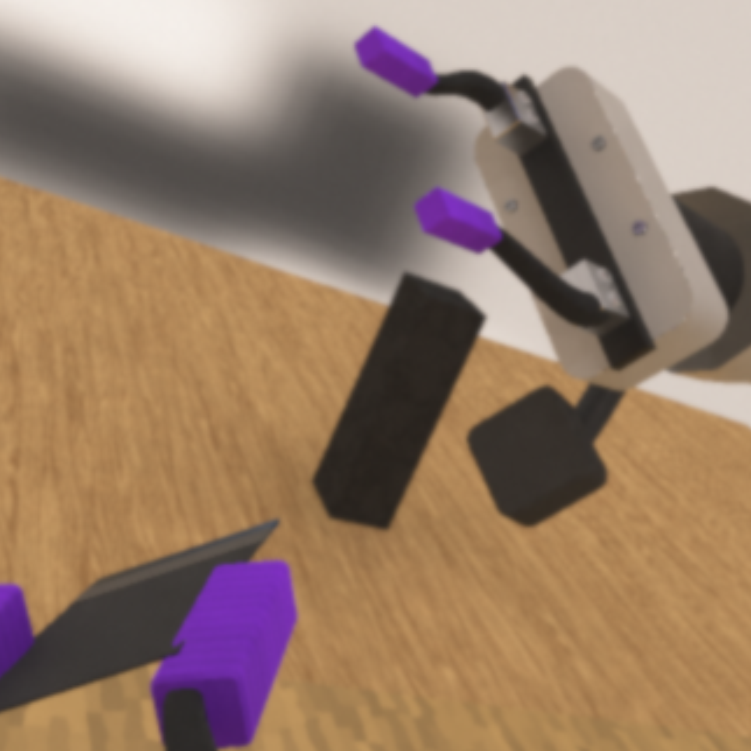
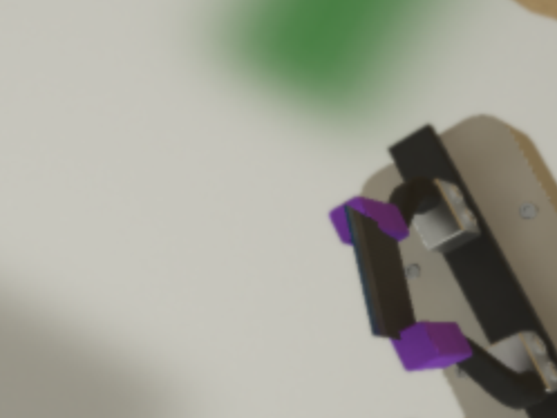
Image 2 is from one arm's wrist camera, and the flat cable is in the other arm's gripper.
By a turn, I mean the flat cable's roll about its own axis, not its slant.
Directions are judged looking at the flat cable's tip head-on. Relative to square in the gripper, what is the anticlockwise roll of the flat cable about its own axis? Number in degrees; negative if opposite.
-14
